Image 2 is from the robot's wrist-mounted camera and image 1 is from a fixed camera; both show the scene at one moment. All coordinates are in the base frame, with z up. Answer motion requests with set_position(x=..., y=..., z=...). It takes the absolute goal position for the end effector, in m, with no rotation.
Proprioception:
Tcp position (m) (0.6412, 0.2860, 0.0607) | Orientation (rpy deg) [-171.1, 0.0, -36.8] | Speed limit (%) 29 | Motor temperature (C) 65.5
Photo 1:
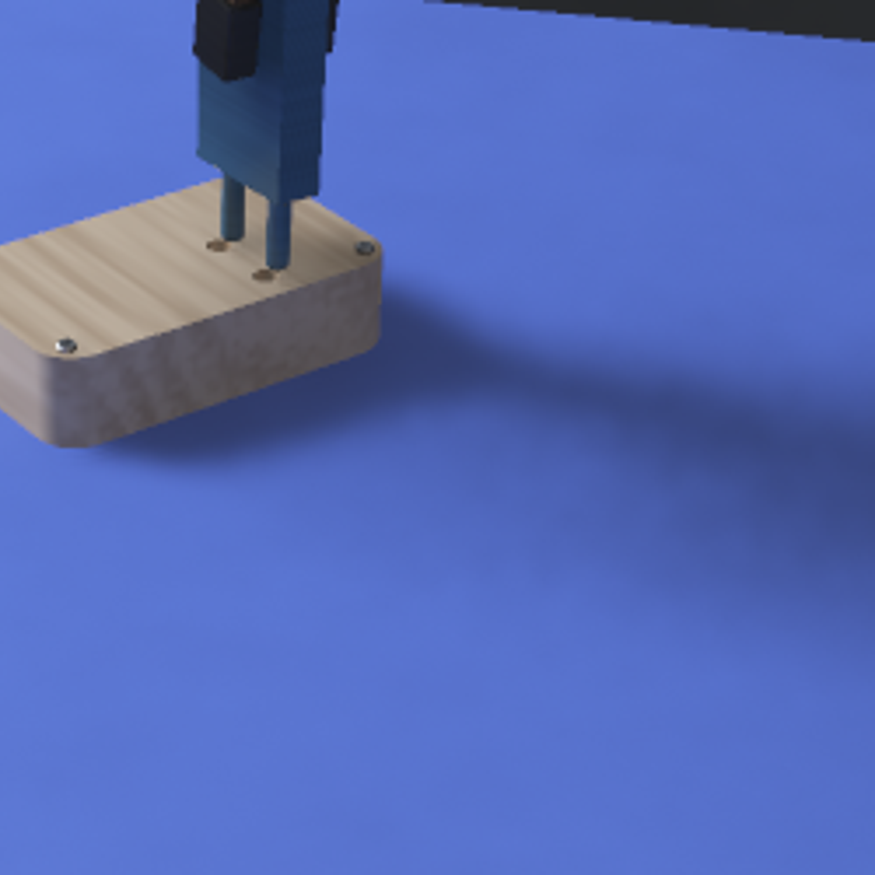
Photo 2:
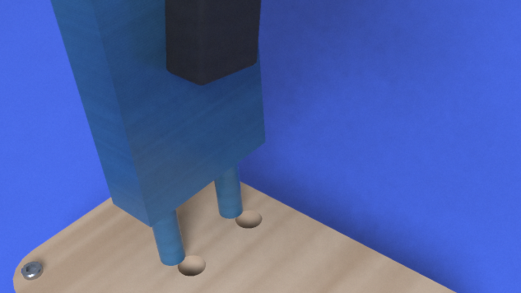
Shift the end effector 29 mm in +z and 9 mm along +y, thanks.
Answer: set_position(x=0.6412, y=0.2950, z=0.0897)
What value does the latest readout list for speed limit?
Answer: 29%
